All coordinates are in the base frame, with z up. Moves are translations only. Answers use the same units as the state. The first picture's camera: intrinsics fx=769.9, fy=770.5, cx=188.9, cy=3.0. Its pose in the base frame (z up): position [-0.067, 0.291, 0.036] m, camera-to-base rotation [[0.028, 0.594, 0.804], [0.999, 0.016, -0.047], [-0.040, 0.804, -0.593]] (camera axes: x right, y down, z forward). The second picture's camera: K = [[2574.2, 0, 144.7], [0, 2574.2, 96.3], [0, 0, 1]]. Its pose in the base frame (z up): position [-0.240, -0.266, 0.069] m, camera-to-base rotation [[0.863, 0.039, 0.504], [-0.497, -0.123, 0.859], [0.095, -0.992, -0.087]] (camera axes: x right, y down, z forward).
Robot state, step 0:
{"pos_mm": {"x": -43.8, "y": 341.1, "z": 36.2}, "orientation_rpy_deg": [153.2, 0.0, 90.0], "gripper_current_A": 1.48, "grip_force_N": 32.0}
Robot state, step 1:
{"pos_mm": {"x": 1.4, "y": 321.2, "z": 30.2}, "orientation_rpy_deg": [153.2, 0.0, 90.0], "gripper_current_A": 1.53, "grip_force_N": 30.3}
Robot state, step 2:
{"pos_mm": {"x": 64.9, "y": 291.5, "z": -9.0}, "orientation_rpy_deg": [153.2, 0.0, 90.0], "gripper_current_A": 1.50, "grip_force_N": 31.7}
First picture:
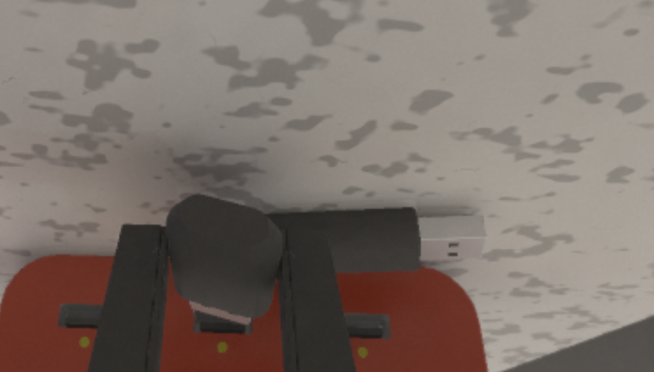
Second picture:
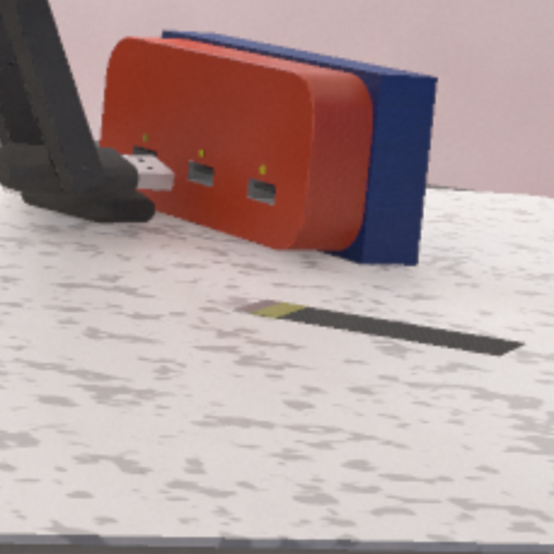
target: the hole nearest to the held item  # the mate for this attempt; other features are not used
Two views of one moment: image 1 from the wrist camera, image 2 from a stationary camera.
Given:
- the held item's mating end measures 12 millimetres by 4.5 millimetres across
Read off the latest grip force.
31.7 N

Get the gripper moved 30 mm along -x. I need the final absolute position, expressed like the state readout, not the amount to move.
{"x": 34.9, "y": 291.5, "z": -9.0}

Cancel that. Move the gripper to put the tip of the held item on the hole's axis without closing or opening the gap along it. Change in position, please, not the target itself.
{"x": 0.0, "y": 0.2, "z": 0.0}
